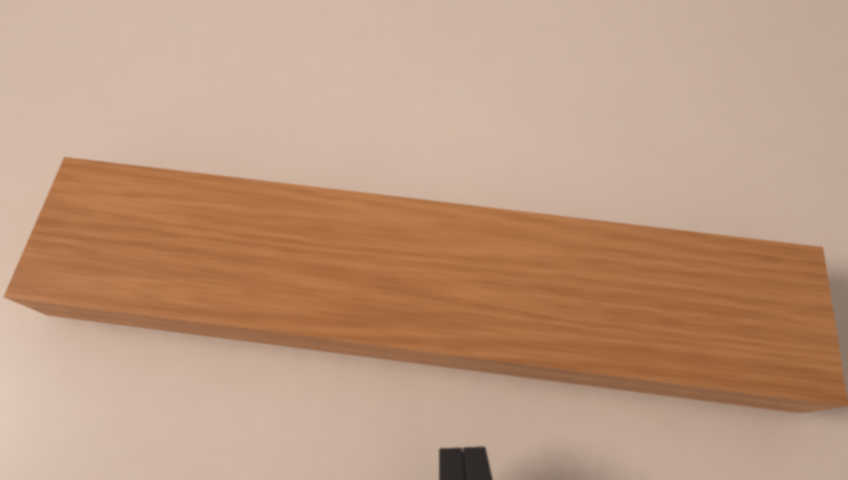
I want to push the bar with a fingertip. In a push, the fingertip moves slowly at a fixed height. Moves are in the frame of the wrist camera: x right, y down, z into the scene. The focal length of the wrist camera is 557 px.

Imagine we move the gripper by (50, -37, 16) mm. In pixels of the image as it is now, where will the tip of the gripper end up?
(651, 310)

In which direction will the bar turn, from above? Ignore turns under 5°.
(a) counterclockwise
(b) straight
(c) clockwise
a
